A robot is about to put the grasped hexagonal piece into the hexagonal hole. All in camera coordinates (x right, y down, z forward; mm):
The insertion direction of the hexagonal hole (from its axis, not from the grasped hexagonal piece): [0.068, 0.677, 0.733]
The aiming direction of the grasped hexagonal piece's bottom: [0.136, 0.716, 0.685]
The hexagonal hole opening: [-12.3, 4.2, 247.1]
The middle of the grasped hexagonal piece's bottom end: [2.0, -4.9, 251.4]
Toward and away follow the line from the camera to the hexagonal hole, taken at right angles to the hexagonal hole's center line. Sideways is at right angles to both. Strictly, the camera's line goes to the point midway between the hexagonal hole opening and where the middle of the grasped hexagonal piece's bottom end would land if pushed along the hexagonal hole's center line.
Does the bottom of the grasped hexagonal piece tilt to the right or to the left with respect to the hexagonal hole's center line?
Right

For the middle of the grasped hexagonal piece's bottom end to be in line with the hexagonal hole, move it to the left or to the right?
Left

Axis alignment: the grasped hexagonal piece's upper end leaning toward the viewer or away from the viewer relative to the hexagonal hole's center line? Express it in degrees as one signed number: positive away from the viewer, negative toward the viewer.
4

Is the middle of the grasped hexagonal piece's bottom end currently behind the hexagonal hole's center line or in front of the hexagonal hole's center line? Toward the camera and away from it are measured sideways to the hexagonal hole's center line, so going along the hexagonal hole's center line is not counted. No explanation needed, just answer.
Behind
